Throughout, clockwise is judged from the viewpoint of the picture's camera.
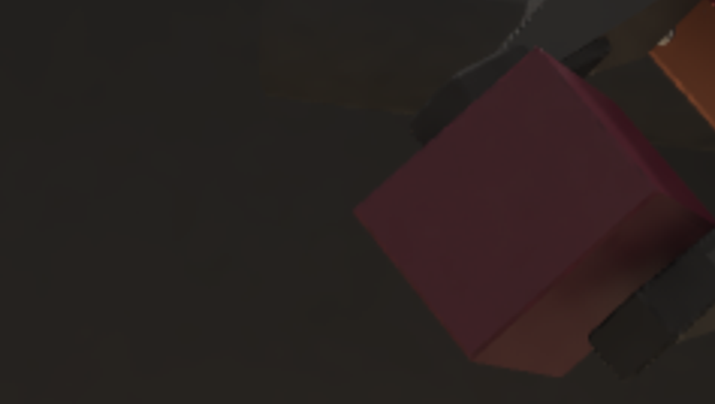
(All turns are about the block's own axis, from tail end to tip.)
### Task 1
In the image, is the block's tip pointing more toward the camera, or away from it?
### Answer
Toward
